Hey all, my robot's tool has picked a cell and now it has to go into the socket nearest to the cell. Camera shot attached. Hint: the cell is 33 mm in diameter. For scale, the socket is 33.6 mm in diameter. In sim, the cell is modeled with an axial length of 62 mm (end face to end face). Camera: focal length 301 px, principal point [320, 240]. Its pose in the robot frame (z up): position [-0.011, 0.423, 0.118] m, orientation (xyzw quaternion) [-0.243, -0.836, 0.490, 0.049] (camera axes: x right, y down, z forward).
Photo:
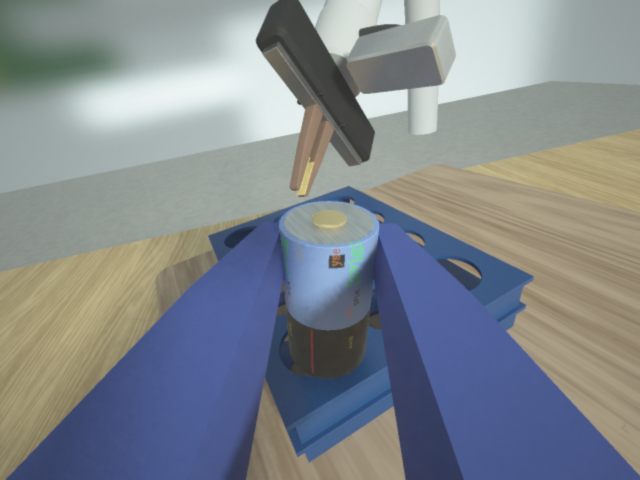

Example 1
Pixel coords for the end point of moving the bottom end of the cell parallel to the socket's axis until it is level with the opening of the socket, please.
[328, 352]
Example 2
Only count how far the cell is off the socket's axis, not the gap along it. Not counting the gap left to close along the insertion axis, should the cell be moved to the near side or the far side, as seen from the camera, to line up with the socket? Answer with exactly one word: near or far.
far
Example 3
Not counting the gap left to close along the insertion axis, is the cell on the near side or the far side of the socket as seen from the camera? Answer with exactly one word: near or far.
near
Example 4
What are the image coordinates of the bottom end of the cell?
[327, 344]
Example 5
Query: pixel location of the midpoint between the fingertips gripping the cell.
[328, 240]
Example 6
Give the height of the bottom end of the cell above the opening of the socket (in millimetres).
5.0
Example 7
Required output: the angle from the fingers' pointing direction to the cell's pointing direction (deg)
90
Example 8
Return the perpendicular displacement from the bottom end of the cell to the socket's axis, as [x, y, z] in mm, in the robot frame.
[3.3, -8.1, 0.0]
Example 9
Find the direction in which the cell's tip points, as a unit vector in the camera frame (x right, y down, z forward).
[0.00, 0.86, 0.52]
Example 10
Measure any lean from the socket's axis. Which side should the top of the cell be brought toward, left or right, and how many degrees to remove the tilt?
Left, 9°
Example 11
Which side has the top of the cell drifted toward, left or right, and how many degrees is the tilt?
Right, 9°
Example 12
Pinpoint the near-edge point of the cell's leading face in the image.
[335, 378]
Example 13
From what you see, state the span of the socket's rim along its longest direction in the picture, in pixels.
73
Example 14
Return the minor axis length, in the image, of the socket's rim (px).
58
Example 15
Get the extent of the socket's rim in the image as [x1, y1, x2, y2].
[278, 316, 350, 376]
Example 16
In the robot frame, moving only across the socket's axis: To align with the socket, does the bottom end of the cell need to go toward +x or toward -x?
+x
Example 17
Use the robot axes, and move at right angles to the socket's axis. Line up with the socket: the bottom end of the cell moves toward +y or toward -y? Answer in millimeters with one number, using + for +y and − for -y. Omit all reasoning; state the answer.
-8.1
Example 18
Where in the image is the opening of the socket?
[314, 343]
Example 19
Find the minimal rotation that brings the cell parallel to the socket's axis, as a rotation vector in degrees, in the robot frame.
[4, 8, 0]
